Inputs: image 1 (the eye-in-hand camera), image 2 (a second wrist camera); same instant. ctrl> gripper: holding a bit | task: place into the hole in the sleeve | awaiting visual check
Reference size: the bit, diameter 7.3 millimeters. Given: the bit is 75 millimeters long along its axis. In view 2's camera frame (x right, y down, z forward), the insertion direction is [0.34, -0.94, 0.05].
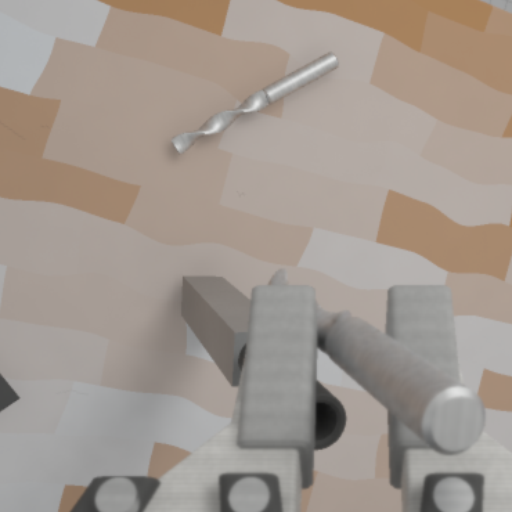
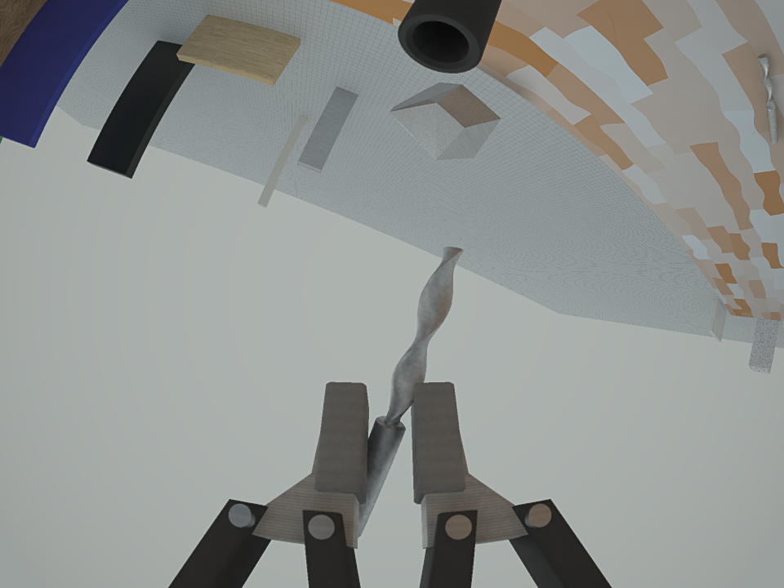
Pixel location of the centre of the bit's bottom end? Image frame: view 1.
[276, 285]
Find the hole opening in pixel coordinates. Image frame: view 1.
[319, 422]
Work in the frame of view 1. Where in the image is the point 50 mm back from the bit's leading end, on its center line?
[371, 357]
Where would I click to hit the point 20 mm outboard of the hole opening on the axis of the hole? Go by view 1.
[350, 455]
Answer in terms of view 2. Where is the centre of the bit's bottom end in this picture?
[452, 249]
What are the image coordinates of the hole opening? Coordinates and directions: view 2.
[438, 45]
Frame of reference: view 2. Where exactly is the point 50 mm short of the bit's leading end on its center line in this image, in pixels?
[378, 454]
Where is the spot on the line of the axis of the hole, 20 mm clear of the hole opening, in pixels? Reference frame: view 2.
[392, 149]
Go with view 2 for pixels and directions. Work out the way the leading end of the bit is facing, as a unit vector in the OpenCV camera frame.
[0.33, -0.94, 0.06]
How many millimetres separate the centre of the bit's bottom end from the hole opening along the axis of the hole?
21 mm
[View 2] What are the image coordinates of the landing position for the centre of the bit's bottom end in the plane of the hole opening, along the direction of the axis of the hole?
[478, 171]
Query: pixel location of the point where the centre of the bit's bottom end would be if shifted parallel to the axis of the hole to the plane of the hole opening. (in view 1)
[251, 269]
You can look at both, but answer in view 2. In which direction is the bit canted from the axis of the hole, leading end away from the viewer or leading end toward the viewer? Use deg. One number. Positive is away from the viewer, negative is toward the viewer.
1
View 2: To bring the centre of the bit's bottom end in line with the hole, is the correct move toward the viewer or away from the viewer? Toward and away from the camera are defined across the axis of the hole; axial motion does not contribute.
toward
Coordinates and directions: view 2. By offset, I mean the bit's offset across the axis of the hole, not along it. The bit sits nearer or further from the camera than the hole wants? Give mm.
Further, 36 mm.
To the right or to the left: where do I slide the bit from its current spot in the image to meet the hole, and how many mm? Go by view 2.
To the left, 14 mm
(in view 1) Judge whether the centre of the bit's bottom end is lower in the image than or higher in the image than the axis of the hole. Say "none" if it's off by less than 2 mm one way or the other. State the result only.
higher
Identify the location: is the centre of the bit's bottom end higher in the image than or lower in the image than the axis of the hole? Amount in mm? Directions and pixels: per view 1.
higher, 36 mm
